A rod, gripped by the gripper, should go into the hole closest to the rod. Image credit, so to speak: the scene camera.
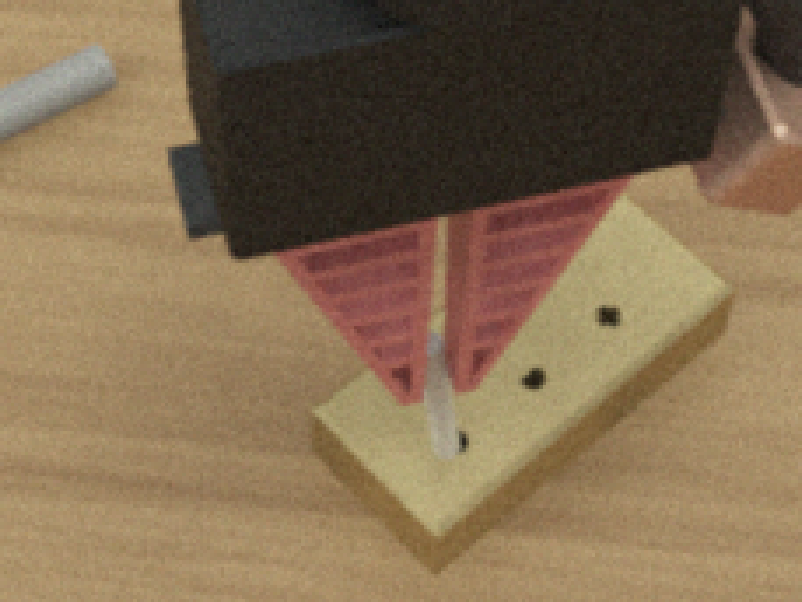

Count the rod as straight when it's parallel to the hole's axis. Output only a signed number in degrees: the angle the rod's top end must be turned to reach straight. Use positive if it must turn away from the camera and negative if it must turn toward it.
2
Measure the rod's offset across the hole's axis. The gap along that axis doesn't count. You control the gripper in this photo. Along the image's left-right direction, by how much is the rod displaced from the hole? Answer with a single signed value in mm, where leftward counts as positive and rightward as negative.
+1.8 mm
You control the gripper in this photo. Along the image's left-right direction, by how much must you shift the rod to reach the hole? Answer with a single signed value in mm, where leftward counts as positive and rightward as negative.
-1.8 mm
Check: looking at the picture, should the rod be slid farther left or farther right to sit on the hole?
Farther right
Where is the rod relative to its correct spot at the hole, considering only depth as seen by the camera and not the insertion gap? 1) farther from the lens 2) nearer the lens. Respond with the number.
2
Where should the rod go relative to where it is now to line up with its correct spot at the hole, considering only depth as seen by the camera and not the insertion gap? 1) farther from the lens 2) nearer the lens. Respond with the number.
1
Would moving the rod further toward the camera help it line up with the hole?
No
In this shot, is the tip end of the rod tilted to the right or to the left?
It's tilted to the right.
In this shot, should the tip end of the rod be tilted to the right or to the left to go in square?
It should be tilted to the left.
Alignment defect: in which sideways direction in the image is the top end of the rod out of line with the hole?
Left
